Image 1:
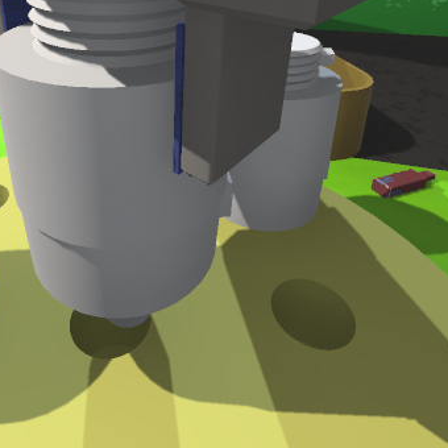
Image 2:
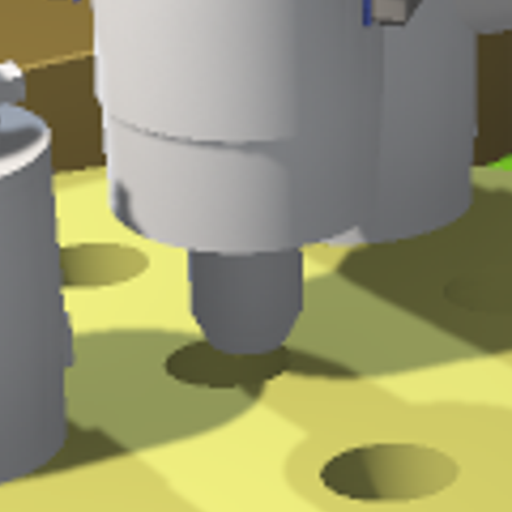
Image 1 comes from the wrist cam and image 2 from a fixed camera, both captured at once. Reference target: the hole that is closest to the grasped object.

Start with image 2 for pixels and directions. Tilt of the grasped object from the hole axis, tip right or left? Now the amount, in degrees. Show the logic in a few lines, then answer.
Tip at [247, 337]
50 mm back along its center line: [239, 36]
If it were straight, that would be at [229, 31]
The difference has a component of 9.7 px right
At about 6.64 px/mm, that's 9.7 / 6.64 = 1.5 mm
Its top leans asin(1.5 / 50) = 2° that way, so its tip points left
Answer: Left, 2 degrees
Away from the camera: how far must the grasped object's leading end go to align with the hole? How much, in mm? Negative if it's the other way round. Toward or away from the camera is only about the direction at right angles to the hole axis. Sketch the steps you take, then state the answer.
Image 2: tip at [247, 337], hole at [229, 361]
Image 1: tip at [128, 303], hole at [110, 318]
Let g be the gap along the axis, d the offset away from image 2's camera, and s the offset to the right in image 2
s ≈ 3.0 mm
In image 2 it looks 3.6 mm out along the axis: 0.92 g + 0.39 d = 3.6
In image 1 it looks 4.7 mm across the axis (right is positive): 0.57 d + 0.82 s = 4.7
Solving: g = 2.2 mm, d = 3.9 mm
Answer: -3.9
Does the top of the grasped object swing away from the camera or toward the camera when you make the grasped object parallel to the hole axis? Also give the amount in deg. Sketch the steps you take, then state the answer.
If it were straight, the grasped object would be seen about 67° from end-on
It's seen about 64° from end-on
Its top leans 67 - 64 = 3° toward the camera, so its tip points away from the camera
Answer: Away, 3 degrees
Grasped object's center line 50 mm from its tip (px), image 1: [121, 134]
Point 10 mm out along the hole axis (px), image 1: [108, 288]
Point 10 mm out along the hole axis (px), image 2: [225, 302]
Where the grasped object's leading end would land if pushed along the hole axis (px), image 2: [247, 350]
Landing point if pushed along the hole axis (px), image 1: [128, 310]
